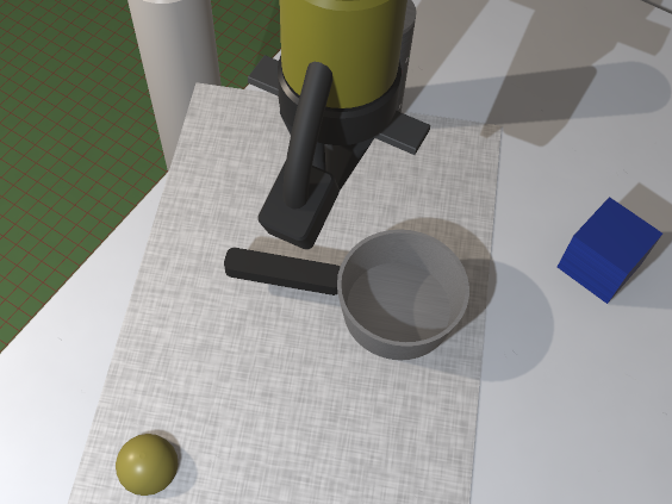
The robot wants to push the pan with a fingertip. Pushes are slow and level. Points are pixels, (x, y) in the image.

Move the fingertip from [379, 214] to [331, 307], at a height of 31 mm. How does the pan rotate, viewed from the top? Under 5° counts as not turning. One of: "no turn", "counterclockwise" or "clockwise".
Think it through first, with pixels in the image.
In the image, it goes mostly down.
The center of mass is at [390, 298]. Projected to the push's height, it's at [391, 291].
The push's line passes left of the center of mass.
Pushing down, left of the center of mass, turns it counterclockwise.
Answer: counterclockwise
